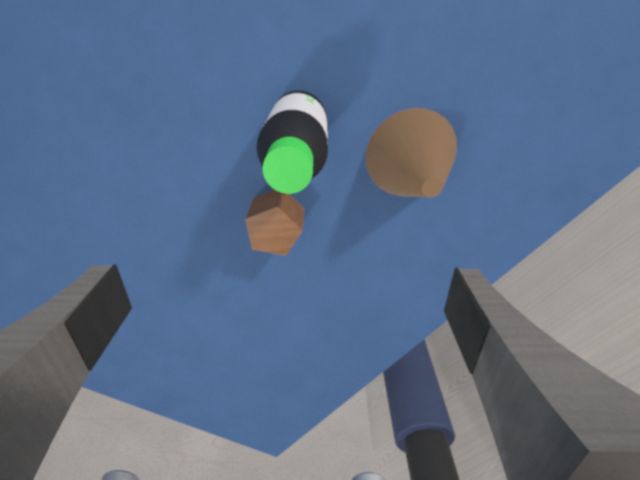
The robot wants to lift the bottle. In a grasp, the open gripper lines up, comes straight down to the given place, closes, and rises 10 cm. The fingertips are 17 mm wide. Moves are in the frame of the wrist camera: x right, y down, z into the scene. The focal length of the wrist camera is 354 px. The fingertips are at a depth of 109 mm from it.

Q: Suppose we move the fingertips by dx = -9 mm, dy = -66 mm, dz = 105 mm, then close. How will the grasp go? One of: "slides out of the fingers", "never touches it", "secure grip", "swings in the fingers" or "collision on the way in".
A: secure grip

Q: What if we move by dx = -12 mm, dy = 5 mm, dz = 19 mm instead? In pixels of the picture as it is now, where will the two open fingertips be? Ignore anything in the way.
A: (120, 292) and (396, 295)

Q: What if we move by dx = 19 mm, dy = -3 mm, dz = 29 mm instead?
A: (214, 268) and (470, 270)
